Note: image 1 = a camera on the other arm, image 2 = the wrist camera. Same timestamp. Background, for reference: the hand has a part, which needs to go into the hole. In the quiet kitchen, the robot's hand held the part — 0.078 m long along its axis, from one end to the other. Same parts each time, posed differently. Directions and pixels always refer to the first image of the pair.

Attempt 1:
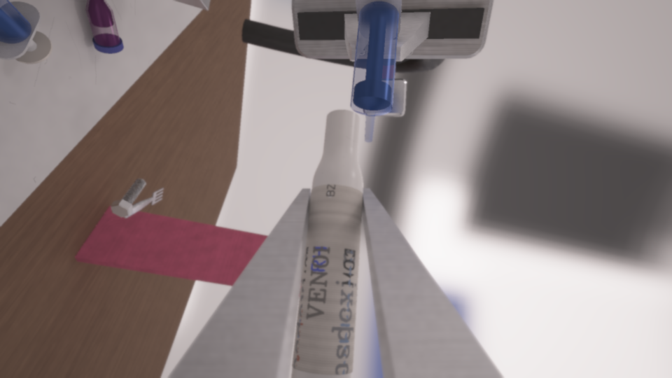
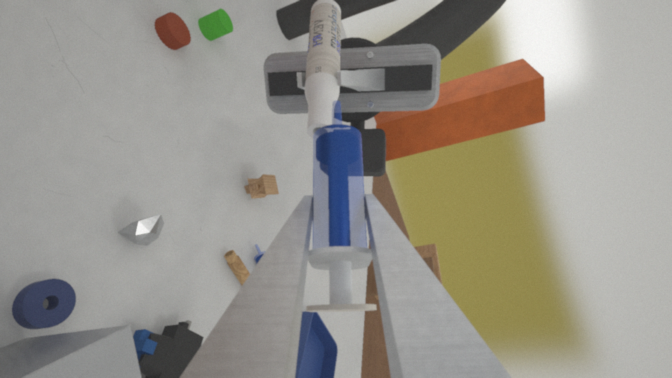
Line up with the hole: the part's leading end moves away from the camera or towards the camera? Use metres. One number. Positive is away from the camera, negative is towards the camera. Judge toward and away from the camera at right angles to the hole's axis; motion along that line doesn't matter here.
-0.0210

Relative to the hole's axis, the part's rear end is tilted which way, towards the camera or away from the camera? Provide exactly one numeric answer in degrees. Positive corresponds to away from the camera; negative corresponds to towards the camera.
-6
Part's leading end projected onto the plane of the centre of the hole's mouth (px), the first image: (368, 145)

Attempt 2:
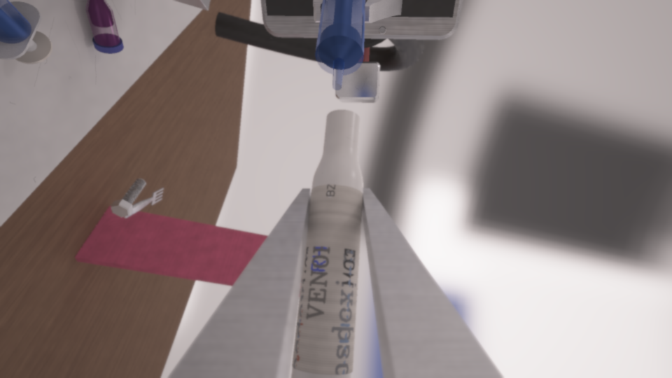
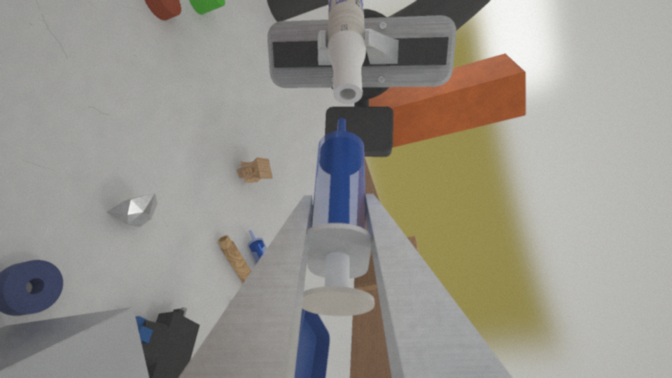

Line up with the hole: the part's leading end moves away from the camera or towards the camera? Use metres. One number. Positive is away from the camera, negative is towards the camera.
0.0057

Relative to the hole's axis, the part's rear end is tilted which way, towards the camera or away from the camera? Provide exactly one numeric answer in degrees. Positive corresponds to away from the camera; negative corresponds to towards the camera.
10
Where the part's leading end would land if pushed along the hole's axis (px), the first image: (334, 109)

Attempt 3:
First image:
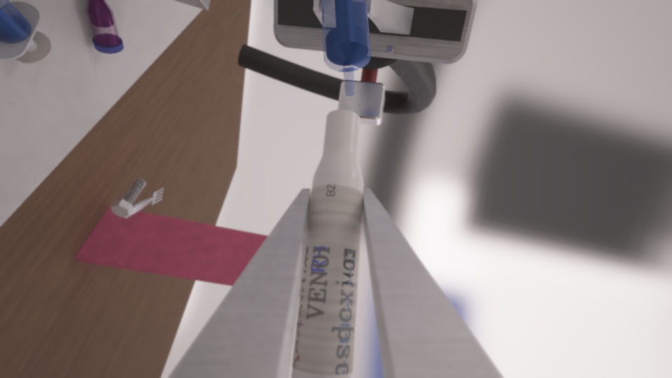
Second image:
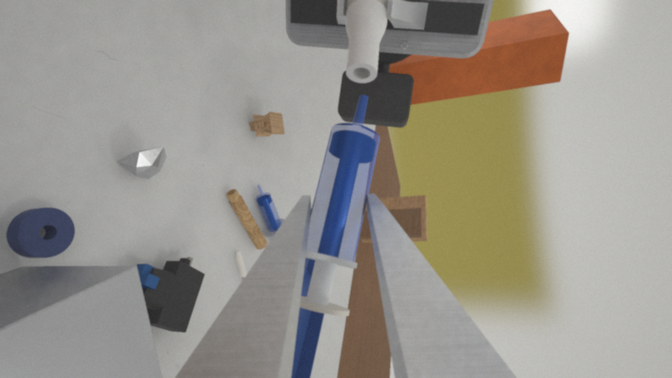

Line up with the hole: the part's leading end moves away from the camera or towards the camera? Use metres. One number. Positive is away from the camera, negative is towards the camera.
-0.0003

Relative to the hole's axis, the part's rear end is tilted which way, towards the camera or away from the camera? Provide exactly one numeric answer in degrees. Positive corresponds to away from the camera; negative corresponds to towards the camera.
-3
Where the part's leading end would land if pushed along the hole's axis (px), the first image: (348, 119)

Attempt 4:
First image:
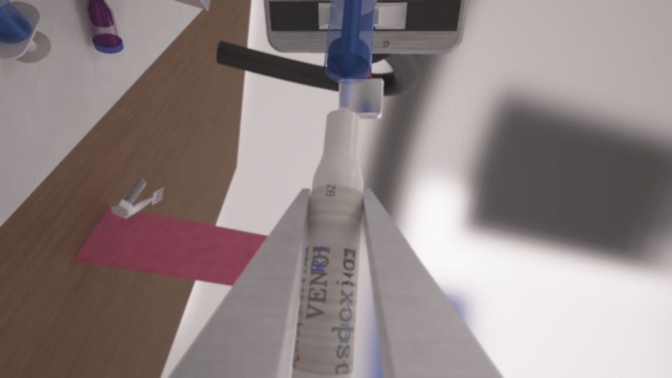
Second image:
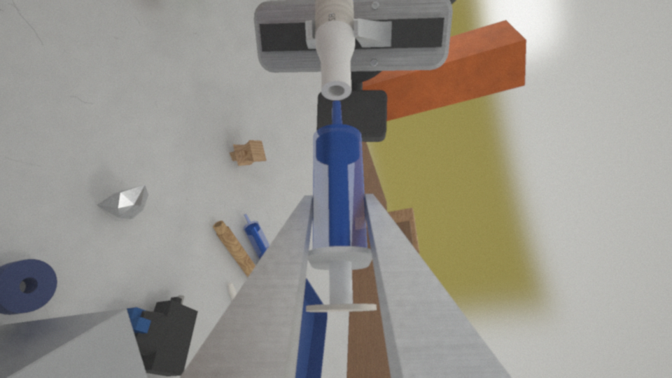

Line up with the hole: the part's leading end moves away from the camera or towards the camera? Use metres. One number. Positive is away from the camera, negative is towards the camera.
0.0000

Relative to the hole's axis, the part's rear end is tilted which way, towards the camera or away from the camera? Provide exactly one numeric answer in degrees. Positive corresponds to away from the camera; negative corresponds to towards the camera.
0
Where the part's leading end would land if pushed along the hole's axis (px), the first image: (343, 118)

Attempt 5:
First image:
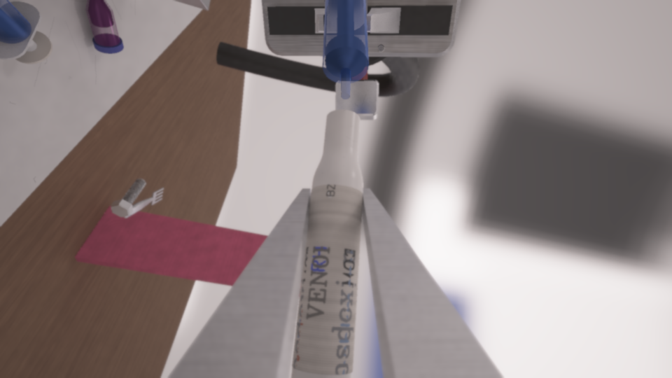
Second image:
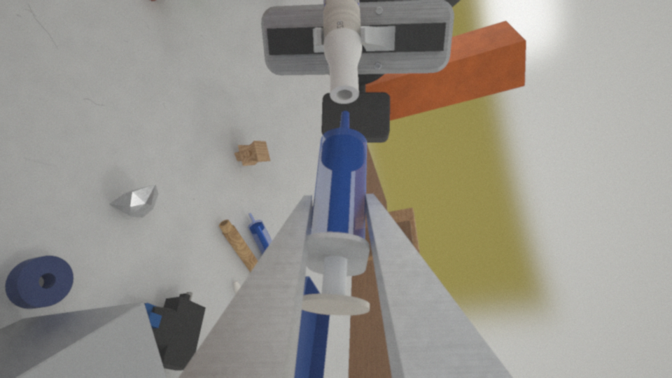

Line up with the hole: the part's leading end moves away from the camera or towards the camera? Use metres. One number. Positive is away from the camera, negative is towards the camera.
0.0001

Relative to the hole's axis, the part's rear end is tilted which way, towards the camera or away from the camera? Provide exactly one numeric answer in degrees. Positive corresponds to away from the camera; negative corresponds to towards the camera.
10
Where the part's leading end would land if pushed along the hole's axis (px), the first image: (343, 118)
